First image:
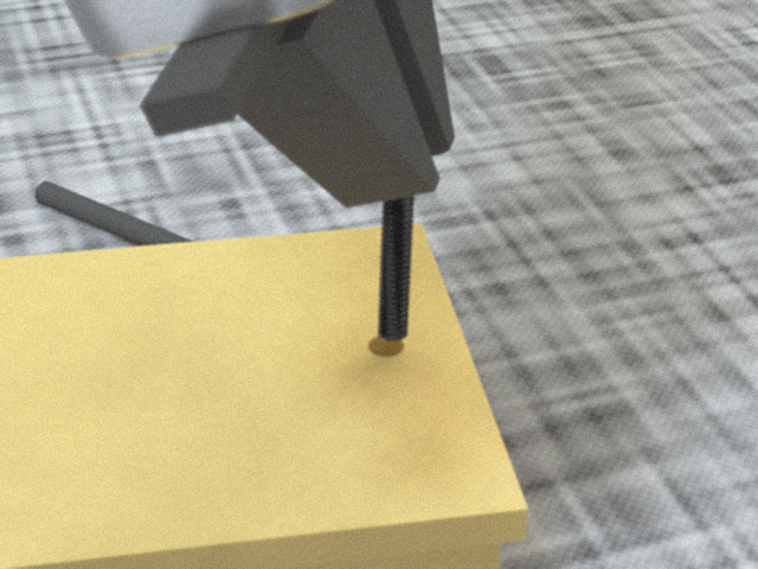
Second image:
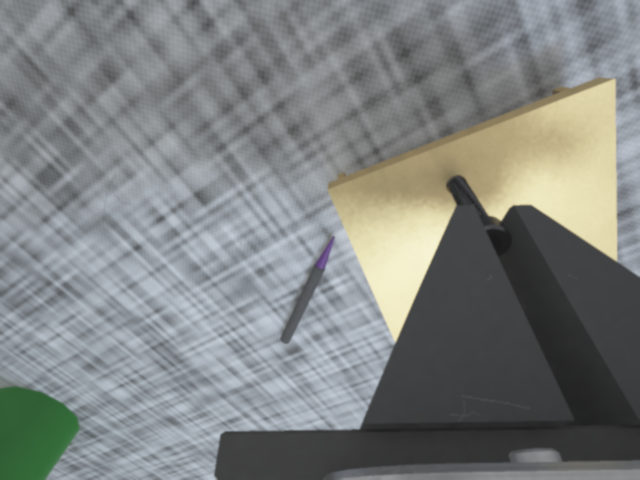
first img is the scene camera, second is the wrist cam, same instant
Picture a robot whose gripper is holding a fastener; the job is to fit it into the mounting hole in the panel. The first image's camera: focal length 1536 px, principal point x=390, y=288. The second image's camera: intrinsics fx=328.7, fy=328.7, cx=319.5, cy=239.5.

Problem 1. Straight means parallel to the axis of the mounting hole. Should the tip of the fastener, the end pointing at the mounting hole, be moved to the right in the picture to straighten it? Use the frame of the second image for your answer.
No
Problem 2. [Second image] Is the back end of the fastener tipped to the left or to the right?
left
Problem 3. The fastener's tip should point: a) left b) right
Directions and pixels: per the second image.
a
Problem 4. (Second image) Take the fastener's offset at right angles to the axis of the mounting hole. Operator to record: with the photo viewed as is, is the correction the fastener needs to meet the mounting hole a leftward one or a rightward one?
Rightward
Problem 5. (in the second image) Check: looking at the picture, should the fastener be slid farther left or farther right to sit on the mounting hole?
Farther right
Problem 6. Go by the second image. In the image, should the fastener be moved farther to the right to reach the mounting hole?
Yes
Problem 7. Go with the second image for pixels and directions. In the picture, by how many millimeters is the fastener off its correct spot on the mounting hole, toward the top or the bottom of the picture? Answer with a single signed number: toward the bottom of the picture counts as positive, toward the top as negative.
-1.1 mm
